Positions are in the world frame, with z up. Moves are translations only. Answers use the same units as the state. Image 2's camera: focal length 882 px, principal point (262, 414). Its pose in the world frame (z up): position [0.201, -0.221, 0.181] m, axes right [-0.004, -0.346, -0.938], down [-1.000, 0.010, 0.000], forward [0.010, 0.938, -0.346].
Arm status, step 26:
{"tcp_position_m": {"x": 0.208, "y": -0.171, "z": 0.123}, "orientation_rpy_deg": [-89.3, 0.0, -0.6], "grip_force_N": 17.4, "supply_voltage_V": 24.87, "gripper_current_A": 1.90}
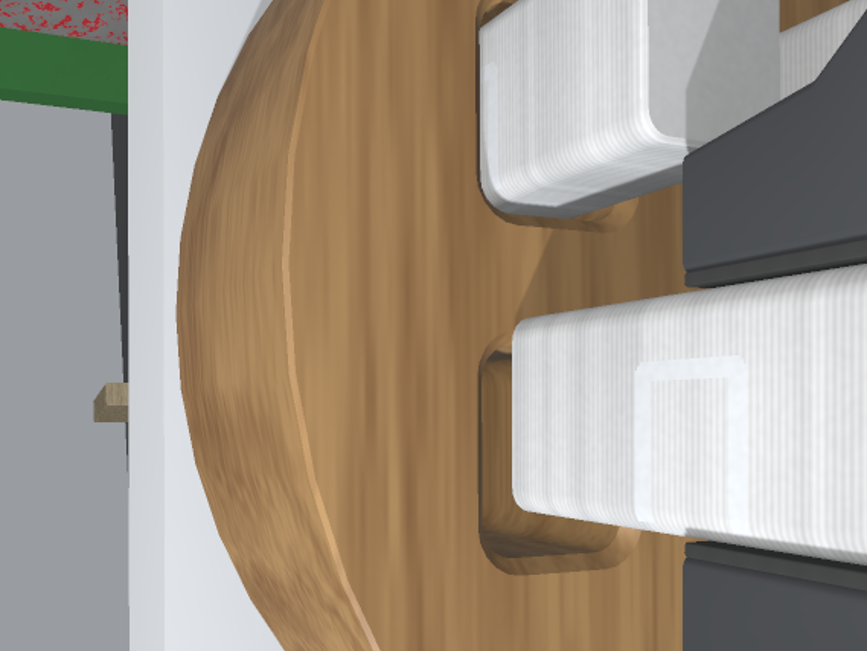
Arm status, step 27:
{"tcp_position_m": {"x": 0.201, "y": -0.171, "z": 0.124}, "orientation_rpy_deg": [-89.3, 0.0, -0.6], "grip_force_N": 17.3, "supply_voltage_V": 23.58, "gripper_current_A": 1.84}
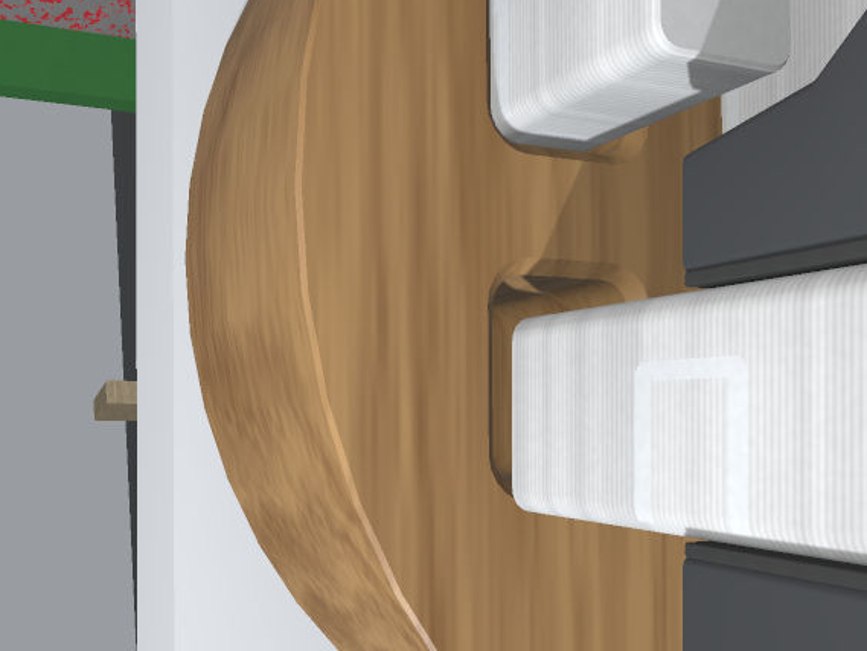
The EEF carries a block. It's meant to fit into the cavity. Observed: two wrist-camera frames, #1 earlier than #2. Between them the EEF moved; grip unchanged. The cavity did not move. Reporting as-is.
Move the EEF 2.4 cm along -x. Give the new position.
{"x": 0.177, "y": -0.171, "z": 0.124}

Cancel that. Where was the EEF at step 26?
{"x": 0.208, "y": -0.171, "z": 0.123}

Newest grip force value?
17.3 N
